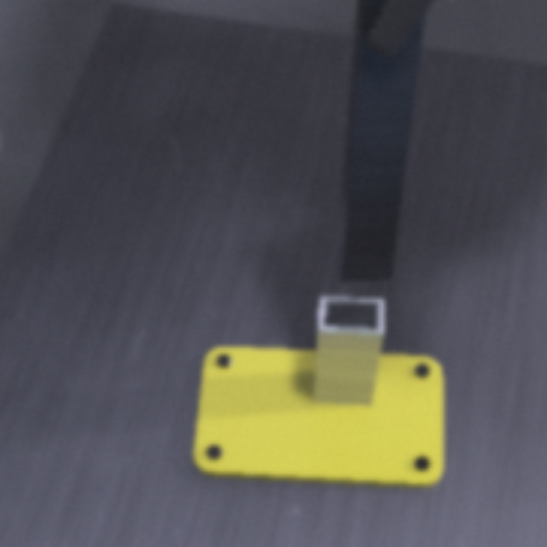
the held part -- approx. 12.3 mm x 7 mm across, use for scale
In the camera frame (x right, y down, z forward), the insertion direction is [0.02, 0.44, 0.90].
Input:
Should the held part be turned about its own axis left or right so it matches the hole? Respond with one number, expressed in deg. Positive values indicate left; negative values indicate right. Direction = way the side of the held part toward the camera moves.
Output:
+11
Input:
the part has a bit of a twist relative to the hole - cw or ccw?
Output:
ccw
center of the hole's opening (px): [351, 314]
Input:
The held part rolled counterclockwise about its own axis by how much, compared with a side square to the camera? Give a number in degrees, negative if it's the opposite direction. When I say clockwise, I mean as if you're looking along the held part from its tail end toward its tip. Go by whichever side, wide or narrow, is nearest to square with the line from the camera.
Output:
+15
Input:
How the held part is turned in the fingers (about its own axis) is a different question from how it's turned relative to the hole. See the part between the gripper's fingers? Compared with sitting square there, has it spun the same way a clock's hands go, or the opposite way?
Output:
It has spun the opposite way to a clock's hands, by 11°.
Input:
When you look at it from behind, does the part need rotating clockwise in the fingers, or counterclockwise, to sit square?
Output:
clockwise
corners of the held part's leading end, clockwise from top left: [335, 266], [385, 264], [391, 279], [340, 282]
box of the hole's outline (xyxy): [323, 299, 379, 329]
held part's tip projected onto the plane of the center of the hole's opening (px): [359, 300]
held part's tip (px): [363, 273]
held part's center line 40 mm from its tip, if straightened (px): [378, 141]
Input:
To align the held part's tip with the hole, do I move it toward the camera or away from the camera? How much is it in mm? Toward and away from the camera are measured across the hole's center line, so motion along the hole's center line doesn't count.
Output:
toward, 4.6 mm
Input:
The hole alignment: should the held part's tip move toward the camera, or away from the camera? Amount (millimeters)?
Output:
toward, 4.6 mm
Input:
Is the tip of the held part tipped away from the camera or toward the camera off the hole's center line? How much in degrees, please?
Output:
toward, 19 degrees
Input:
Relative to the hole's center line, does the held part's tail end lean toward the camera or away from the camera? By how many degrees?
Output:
away, 19 degrees
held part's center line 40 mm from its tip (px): [380, 105]
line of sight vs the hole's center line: 39 degrees
